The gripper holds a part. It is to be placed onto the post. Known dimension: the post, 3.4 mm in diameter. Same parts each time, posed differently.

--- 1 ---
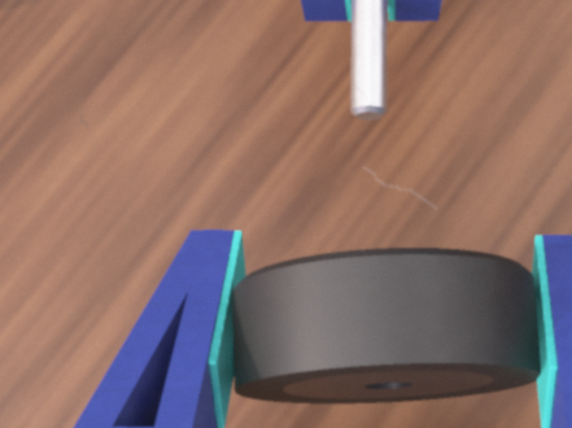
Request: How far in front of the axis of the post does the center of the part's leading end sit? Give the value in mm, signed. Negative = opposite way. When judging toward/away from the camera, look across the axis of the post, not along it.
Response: -7.2

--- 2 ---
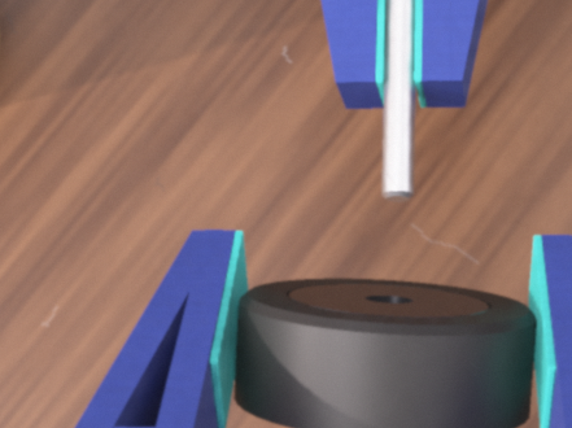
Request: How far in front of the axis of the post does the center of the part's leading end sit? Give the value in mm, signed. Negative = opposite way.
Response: 7.3

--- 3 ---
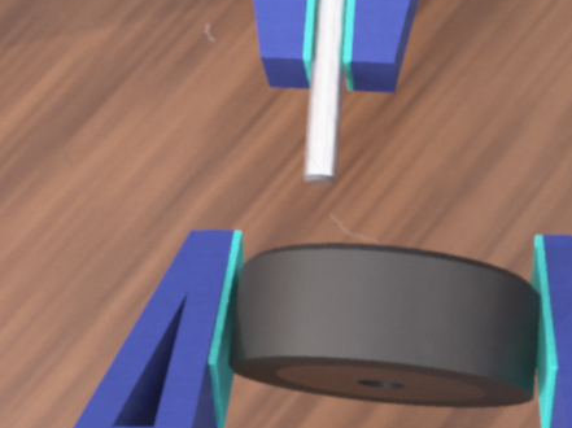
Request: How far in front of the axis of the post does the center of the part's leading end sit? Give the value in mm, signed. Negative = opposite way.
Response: 2.6

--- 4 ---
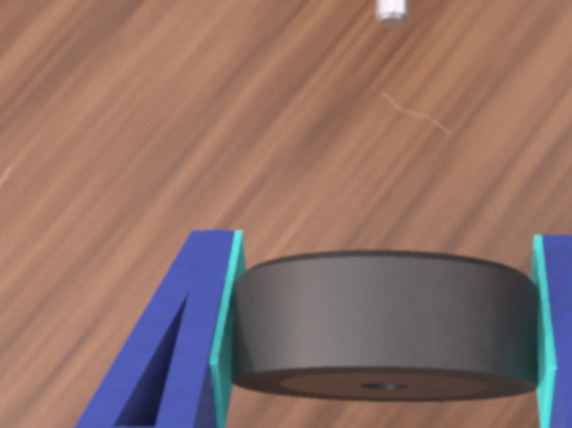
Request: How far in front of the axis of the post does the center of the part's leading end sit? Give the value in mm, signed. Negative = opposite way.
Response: 0.0

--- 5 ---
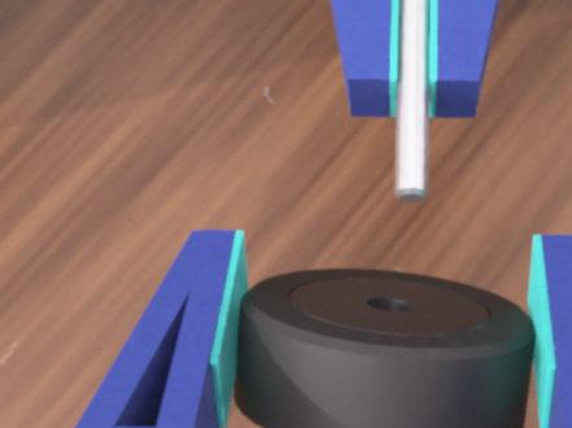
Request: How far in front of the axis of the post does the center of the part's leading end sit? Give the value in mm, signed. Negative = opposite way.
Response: -0.4

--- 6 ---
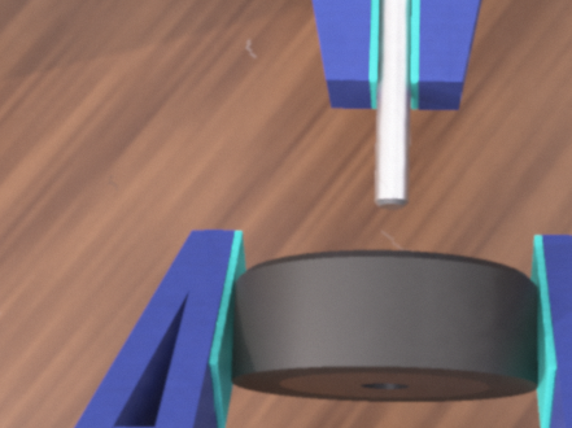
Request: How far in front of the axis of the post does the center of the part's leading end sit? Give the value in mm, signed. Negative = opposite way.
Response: 0.2
